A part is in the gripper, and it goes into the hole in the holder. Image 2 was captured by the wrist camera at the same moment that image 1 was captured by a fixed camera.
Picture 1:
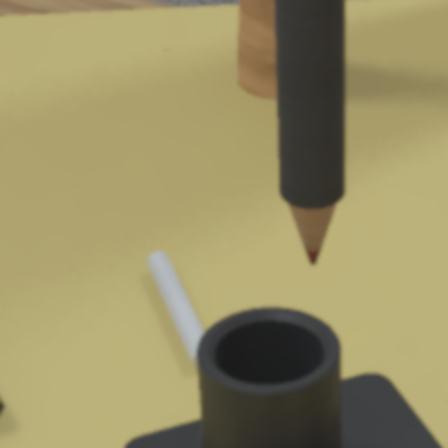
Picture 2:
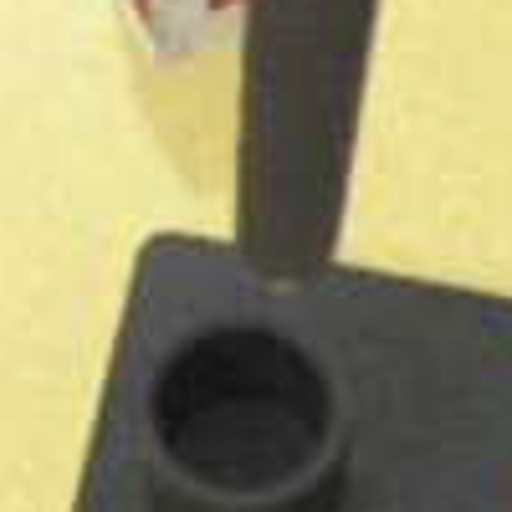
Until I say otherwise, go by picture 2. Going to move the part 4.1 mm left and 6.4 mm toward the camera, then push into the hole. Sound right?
Yes. It's already straight, so go ahead.

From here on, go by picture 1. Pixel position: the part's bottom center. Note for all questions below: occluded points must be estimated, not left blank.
(313, 263)

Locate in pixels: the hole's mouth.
(268, 347)

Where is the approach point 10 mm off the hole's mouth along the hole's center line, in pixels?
(267, 298)

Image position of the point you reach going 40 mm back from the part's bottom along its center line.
(310, 44)

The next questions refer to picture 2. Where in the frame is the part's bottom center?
(280, 288)

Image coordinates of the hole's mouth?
(242, 401)

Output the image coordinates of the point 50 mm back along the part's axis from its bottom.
(305, 60)

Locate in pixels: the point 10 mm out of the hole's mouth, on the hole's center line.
(241, 369)

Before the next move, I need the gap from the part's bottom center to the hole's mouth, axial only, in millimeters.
16.5 mm

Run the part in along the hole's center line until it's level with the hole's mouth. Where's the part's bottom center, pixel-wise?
(279, 346)

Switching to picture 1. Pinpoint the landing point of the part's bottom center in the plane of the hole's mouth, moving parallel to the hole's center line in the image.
(314, 345)
